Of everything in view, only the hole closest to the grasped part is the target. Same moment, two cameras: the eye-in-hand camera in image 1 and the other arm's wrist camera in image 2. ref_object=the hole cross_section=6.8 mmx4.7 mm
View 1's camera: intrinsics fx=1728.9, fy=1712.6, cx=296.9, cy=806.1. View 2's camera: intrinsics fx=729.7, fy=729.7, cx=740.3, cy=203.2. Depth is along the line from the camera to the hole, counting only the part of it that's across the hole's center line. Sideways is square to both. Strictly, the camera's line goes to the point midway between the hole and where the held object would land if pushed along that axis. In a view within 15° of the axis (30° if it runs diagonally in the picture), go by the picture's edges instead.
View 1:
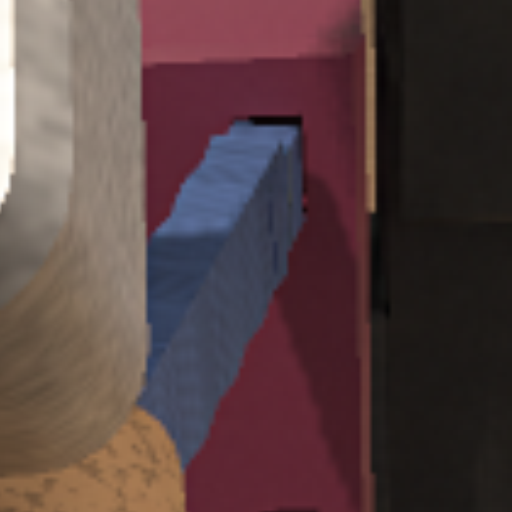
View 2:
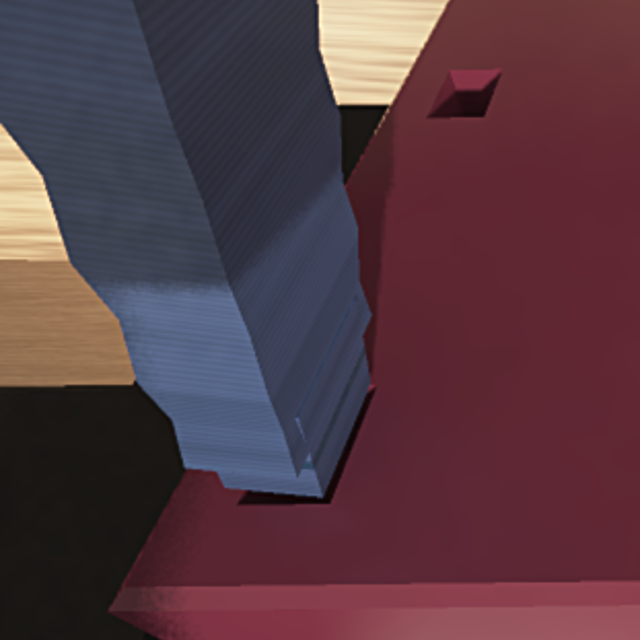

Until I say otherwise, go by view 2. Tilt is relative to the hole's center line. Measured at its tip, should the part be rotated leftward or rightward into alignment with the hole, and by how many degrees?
Rightward, 10°

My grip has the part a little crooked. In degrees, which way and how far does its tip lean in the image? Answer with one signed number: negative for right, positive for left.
10°

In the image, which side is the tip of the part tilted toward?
Left
